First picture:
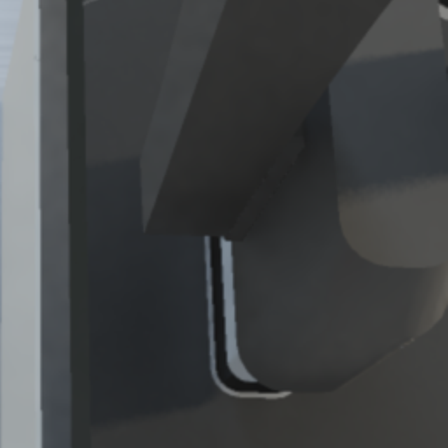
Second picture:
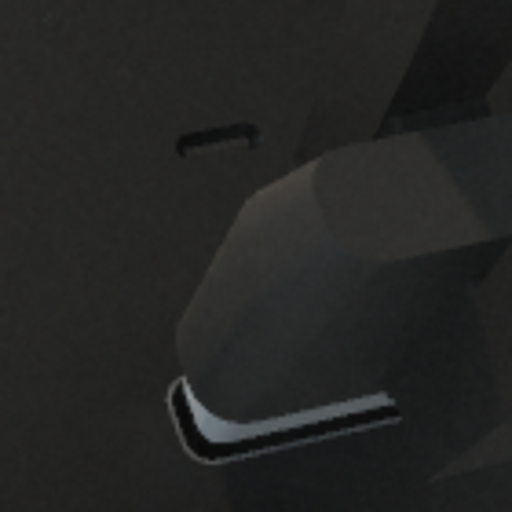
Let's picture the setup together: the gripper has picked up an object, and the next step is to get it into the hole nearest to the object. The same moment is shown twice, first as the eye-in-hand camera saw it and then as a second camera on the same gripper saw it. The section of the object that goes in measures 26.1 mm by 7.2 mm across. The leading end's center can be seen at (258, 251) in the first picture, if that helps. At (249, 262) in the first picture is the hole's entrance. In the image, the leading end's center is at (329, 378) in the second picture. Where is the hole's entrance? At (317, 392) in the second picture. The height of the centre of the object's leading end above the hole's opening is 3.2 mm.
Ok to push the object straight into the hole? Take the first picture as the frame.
Yes. It's lined up and straight, so push it straight in.
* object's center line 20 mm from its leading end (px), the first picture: (324, 174)
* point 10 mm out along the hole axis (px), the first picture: (278, 228)
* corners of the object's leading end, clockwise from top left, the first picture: (215, 128), (286, 130), (304, 383), (227, 381)
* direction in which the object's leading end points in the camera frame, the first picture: [-0.01, 0.32, 0.95]
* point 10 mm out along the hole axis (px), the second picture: (355, 346)
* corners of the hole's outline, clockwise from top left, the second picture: (164, 384), (435, 322), (469, 400), (193, 465)
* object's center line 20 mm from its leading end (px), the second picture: (415, 276)
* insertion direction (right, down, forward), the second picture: [-0.08, 0.40, 0.91]
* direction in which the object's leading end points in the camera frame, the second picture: [-0.08, 0.40, 0.92]
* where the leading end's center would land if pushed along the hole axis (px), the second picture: (317, 392)
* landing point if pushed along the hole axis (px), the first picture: (249, 262)
